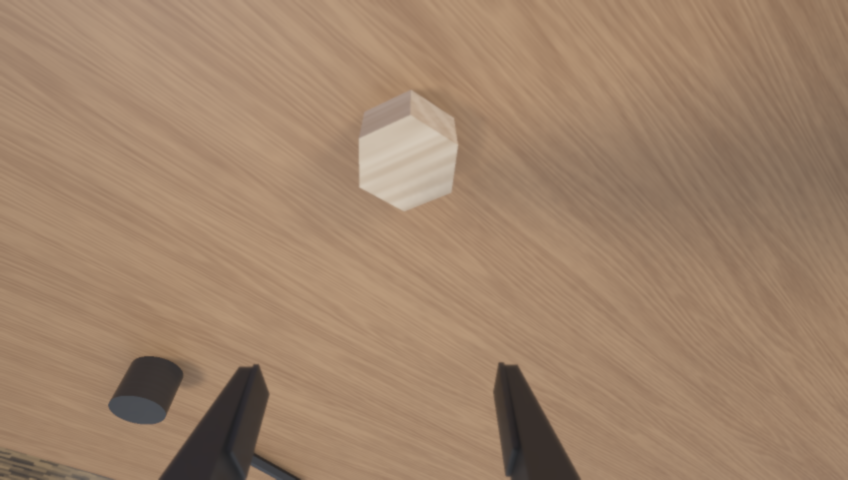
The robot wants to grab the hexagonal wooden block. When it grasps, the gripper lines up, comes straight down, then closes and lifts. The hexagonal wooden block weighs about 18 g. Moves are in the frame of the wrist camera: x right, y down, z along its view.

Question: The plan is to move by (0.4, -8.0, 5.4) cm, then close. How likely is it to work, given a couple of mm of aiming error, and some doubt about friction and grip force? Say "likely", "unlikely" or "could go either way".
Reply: likely

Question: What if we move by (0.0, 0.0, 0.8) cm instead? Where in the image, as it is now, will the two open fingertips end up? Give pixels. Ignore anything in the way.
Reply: (274, 371) and (490, 370)

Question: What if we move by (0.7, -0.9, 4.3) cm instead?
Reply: (323, 319) and (495, 318)

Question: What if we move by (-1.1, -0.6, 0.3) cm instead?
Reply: (229, 354) and (455, 353)
